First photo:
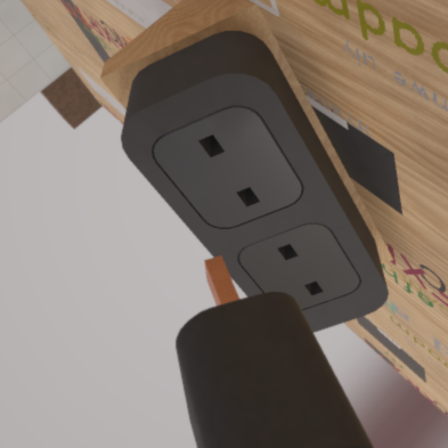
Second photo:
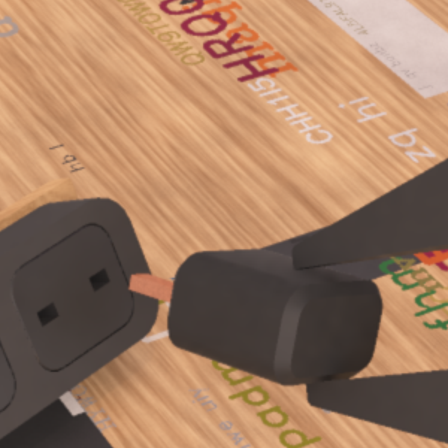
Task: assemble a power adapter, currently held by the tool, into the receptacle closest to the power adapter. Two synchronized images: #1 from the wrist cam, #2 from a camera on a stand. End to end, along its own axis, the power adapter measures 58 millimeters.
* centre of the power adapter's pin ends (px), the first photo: (217, 300)
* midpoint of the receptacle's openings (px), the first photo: (230, 172)
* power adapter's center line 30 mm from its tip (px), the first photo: (257, 404)
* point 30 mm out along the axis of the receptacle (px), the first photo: (232, 251)
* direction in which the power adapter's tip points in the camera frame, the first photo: [-0.36, -0.53, 0.77]
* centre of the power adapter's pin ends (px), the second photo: (164, 279)
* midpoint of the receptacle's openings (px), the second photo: (74, 296)
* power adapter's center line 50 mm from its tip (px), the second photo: (313, 327)
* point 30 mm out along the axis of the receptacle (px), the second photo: (143, 294)
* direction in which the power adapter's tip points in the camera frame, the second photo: [-0.65, -0.27, 0.71]
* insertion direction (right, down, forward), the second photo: [-0.57, 0.00, 0.82]
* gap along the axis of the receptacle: 42.2 mm
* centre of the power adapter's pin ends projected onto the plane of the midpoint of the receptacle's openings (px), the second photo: (64, 284)
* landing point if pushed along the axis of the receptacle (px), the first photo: (218, 181)
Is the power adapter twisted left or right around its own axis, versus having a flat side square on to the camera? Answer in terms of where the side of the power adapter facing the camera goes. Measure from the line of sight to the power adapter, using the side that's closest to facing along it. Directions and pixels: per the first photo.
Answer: right
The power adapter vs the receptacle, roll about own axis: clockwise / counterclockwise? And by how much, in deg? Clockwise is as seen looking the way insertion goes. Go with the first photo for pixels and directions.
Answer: clockwise, 25 degrees
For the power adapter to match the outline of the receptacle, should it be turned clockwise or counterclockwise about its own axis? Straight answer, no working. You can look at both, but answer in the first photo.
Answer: counterclockwise
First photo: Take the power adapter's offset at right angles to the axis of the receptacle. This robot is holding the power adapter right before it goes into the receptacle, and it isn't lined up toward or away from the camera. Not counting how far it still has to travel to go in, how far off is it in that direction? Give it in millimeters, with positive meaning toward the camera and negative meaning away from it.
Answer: -3.5 mm
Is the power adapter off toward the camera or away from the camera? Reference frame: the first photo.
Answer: away from the camera
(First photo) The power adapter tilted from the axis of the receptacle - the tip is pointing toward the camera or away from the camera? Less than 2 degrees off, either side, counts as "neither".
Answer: away
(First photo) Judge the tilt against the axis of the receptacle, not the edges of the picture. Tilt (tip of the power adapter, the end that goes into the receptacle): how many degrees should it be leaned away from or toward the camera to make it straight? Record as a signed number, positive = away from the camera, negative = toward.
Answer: -7°
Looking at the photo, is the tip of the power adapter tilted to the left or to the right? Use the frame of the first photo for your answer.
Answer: To the left.
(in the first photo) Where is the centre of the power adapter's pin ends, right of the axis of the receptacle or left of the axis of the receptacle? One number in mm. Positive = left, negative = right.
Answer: 3.5
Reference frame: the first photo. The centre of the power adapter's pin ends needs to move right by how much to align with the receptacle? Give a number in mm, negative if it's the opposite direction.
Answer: 3.5
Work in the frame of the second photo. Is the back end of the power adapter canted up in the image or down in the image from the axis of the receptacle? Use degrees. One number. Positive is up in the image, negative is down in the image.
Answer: -16
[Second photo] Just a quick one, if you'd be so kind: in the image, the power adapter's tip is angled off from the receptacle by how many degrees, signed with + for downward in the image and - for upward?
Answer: -16°
